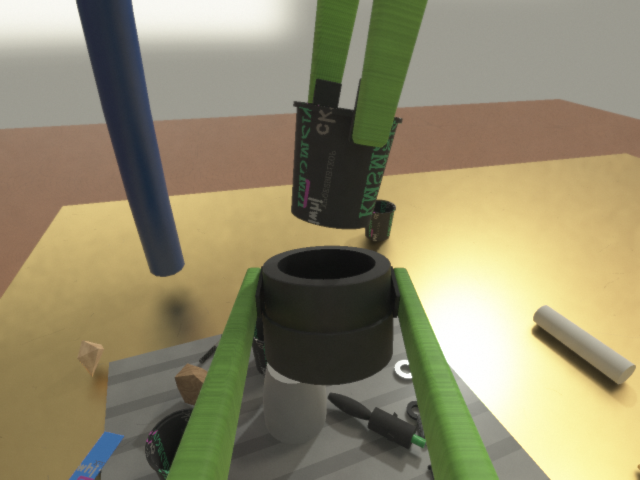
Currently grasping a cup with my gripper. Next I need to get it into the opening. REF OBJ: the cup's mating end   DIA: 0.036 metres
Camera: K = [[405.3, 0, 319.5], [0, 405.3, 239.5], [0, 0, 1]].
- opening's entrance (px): [326, 262]
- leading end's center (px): [330, 216]
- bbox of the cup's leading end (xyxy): [291, 204, 369, 229]
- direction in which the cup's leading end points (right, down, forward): [-0.15, 0.93, 0.33]
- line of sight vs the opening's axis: 72 degrees
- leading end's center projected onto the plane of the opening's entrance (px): [331, 257]
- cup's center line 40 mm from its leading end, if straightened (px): [328, 124]
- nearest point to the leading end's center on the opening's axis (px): [325, 219]
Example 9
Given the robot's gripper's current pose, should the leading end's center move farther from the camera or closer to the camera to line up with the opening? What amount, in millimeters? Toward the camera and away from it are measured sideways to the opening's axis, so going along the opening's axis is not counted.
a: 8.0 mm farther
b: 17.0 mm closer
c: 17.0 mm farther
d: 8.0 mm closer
d
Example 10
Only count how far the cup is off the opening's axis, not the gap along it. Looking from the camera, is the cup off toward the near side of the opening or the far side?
Far side
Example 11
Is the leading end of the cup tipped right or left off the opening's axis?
left
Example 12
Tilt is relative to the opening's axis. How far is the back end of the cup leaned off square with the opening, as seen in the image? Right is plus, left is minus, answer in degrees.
10°
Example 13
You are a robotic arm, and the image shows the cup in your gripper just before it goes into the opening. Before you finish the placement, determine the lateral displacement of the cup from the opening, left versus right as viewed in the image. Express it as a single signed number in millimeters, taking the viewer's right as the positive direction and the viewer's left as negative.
+2.4 mm
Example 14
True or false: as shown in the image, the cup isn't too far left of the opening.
True
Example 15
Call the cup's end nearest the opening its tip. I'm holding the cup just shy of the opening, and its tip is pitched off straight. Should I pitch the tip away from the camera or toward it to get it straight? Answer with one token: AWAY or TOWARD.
TOWARD
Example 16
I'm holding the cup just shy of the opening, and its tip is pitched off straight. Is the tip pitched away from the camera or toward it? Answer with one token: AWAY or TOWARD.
AWAY
